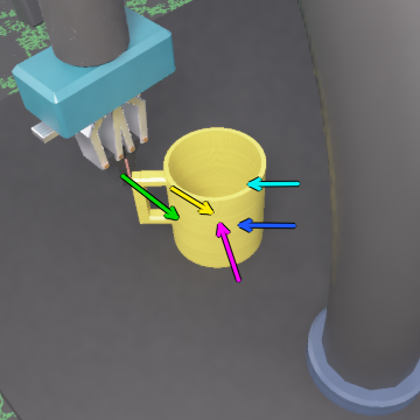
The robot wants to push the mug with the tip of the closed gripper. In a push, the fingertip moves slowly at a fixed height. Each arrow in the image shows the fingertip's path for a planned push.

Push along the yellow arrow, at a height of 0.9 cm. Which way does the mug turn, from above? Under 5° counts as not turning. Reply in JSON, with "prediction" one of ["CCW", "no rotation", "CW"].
{"prediction": "CW"}
